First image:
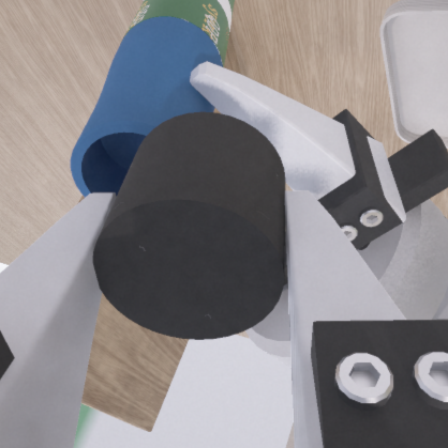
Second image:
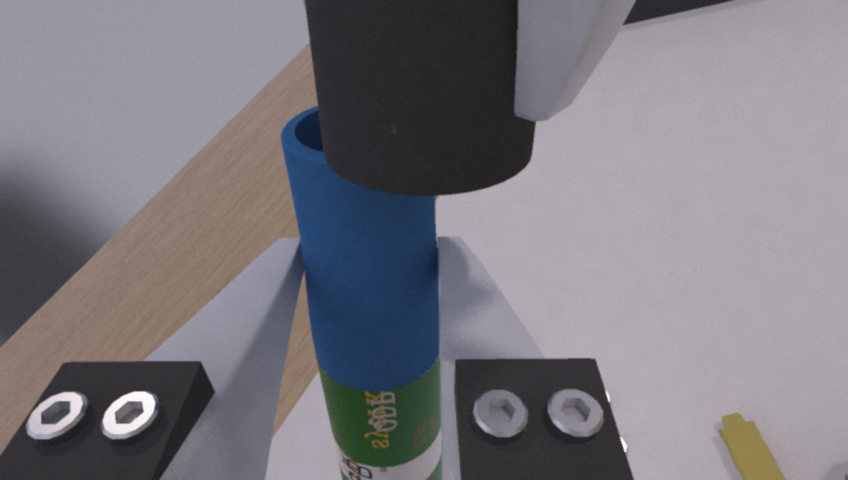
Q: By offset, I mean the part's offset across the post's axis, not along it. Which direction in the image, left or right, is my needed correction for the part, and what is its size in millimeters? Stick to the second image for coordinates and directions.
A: Left, 11 mm

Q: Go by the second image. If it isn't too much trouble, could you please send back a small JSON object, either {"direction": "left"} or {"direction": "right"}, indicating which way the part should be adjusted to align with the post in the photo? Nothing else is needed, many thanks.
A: {"direction": "left"}

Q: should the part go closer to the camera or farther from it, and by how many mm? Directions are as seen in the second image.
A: farther from the camera, 12 mm

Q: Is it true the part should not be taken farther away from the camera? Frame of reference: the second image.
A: No

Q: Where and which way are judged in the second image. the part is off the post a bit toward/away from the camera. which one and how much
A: toward, 12 mm

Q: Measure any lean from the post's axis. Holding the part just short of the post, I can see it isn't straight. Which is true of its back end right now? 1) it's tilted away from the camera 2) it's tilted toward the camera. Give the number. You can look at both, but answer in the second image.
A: 1
